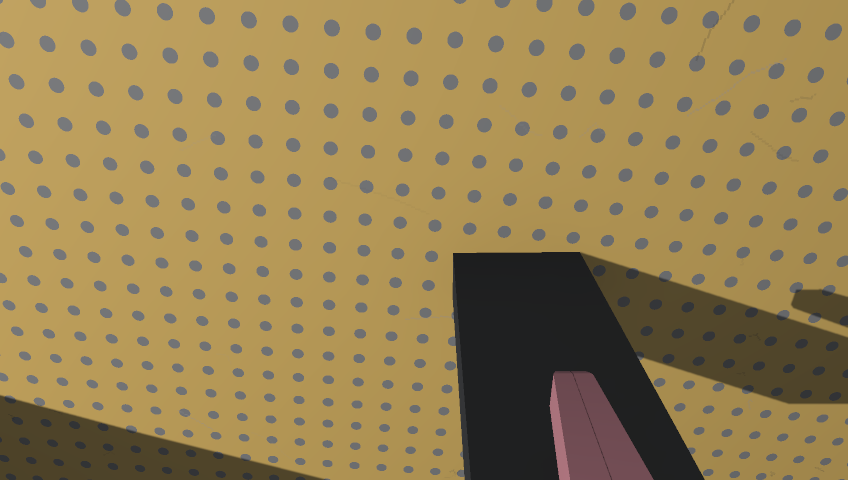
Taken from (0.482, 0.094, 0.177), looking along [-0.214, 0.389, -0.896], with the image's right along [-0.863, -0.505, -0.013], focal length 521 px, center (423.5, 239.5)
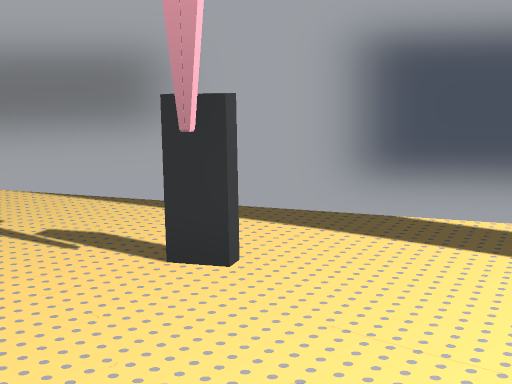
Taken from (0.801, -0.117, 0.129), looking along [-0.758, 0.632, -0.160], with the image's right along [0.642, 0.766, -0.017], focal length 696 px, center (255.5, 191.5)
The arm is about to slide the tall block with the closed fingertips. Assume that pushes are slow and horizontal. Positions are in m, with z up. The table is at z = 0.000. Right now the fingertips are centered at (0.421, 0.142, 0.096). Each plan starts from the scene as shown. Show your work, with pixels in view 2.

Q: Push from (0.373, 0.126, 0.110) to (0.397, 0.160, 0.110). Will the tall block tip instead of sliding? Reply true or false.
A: Center of mass: (200, 178)
Path: (127, 109) to (188, 108)
The push is 0.110 m up, and the edge of the base is 0.026 m past the center of mass.
Tipping takes table friction over about 0.2, and most tables have more.
Answer: true

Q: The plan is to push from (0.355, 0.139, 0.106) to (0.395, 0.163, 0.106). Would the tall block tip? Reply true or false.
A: Center of mass: (200, 178)
Path: (131, 113) to (191, 113)
The push is 0.106 m up, and the edge of the base is 0.024 m past the center of mass.
Tipping takes table friction over about 0.2, and most tables have more.
Answer: true

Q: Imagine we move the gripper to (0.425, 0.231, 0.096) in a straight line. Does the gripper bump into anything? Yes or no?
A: Path of the gripper's tip: (187, 131) to (291, 124)
Height above the table: 0.096 m to 0.096 m
After 0.021 m, a finger hits the tall block at (206, 93).
Answer: Yes
